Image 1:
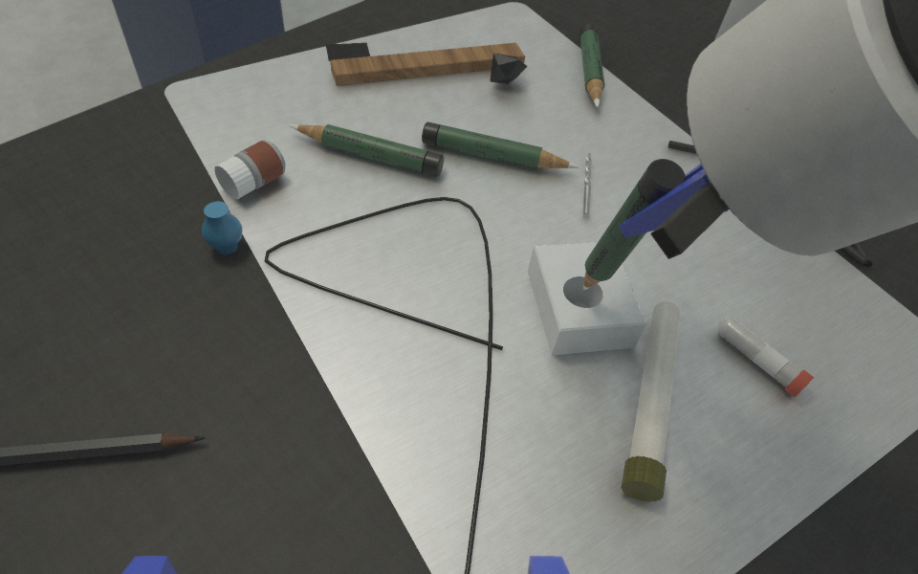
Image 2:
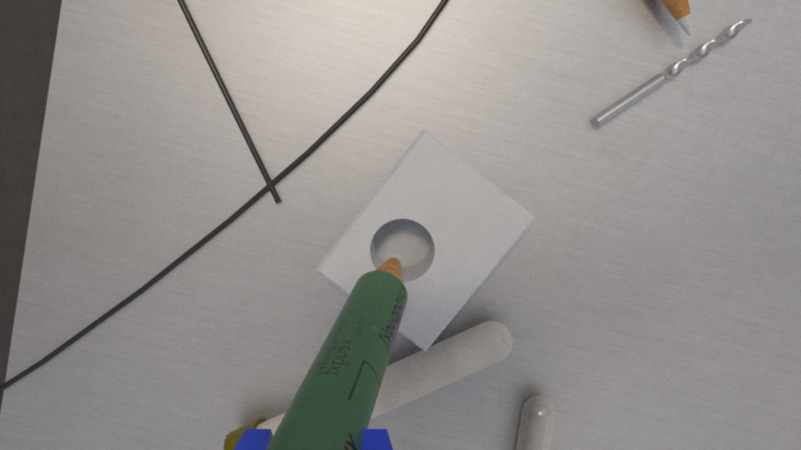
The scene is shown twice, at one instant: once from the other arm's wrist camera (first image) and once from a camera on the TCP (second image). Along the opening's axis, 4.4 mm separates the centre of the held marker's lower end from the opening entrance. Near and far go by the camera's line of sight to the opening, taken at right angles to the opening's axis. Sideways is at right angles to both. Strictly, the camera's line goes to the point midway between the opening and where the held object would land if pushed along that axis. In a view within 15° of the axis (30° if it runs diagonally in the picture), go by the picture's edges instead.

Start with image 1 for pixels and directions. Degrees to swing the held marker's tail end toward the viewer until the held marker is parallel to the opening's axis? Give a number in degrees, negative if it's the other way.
-13.6

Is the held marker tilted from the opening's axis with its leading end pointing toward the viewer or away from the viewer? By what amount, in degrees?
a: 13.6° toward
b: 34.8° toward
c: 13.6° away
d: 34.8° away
c

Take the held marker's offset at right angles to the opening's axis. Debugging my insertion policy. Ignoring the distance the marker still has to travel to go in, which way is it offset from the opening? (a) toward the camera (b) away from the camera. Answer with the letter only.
a

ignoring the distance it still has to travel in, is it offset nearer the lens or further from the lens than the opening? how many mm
nearer the lens, 1.7 mm
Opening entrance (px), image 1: (583, 292)
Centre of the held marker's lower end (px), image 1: (584, 288)
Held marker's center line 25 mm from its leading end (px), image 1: (599, 268)
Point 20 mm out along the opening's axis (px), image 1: (592, 266)
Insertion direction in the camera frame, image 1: [-0.08, 0.63, 0.77]
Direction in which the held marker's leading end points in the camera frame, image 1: [-0.11, 0.40, 0.91]
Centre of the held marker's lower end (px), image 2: (397, 255)
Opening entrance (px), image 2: (402, 250)
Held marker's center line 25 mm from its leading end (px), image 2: (381, 293)
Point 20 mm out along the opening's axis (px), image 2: (402, 265)
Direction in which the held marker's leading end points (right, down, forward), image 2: [0.17, -0.35, 0.92]
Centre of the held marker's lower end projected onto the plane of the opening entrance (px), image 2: (397, 252)
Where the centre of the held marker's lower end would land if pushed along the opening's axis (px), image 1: (582, 294)

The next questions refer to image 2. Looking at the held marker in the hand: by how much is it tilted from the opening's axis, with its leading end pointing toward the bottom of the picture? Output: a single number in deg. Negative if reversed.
-12.1

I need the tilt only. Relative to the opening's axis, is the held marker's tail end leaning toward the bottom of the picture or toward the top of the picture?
Down
